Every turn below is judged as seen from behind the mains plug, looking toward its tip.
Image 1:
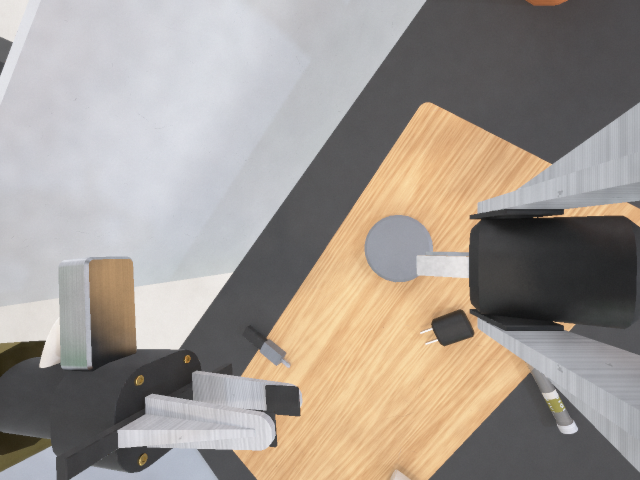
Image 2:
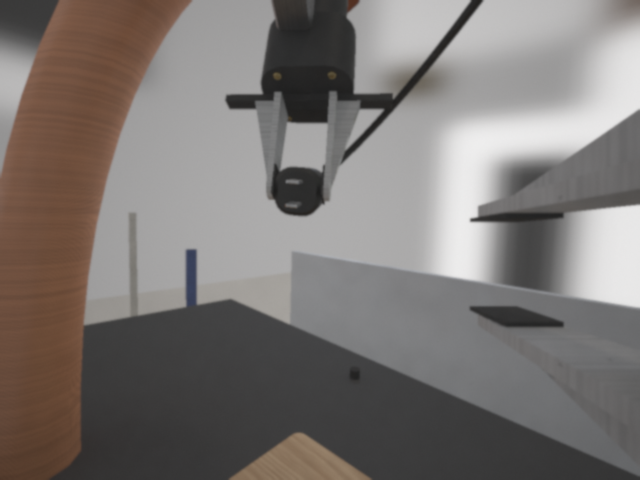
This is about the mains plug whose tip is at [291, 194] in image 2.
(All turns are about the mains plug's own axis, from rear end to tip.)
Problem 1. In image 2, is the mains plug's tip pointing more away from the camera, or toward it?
Toward
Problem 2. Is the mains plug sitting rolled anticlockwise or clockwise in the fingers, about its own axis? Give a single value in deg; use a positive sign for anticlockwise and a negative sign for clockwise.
4
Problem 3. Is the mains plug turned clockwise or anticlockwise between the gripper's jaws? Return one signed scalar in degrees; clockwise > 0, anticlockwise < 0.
-4
